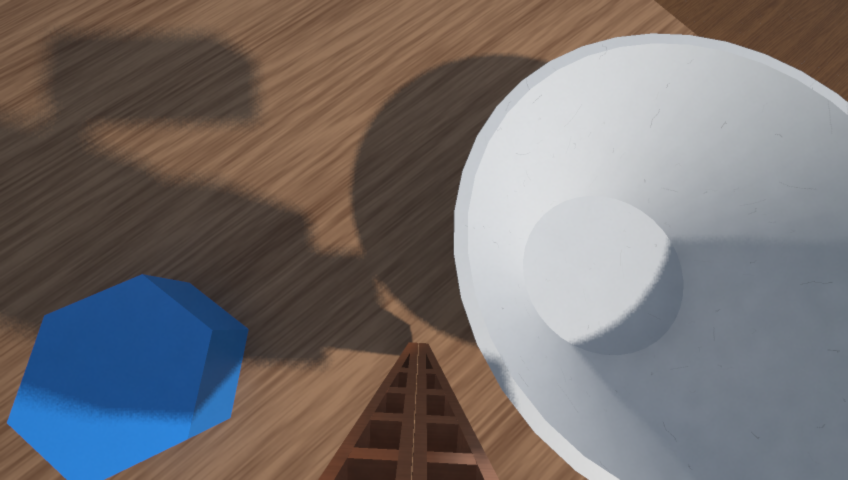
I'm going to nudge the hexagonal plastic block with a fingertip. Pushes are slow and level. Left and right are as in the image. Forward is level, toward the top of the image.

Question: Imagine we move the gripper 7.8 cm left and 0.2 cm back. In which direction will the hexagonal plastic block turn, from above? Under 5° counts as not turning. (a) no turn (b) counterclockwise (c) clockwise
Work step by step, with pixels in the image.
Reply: The push goes from [417, 355] to [197, 363].
In the image, it goes mostly left.
The center of mass is at [143, 369]. Projected to the push's height, it's at [151, 368].
The push's line passes through the center of mass.
Pushing left, through the center of mass, slides it with almost no turn.
Answer: a
